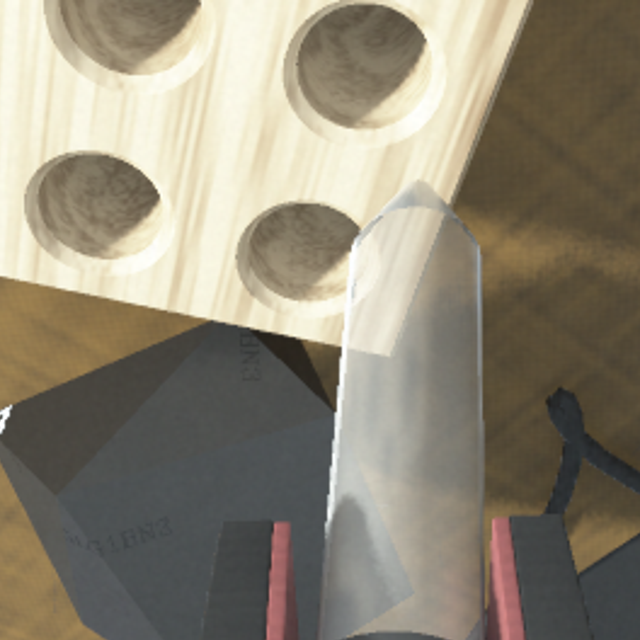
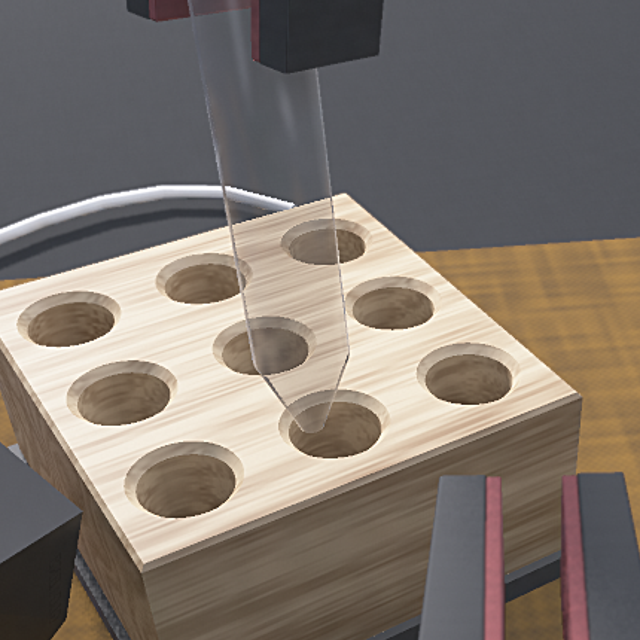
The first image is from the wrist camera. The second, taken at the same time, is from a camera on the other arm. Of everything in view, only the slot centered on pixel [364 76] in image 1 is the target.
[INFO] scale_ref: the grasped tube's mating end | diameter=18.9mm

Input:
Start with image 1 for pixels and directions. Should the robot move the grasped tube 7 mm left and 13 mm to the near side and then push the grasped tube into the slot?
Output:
Not yet. Tilt the grasped tube's back end 3 degrees right, pivoting on its tip. Then make that move, and slide it straight in.
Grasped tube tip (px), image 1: (418, 193)
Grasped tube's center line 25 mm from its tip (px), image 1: (414, 298)
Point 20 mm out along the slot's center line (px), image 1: (366, 153)
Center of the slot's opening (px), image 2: (334, 422)
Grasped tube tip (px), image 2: (312, 426)
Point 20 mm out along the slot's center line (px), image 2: (327, 346)
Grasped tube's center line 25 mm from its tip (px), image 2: (296, 319)
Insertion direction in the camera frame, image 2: [-0.02, 0.72, 0.69]
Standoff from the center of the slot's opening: 11 mm
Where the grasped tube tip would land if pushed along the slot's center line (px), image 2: (316, 466)
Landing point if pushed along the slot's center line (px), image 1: (415, 152)
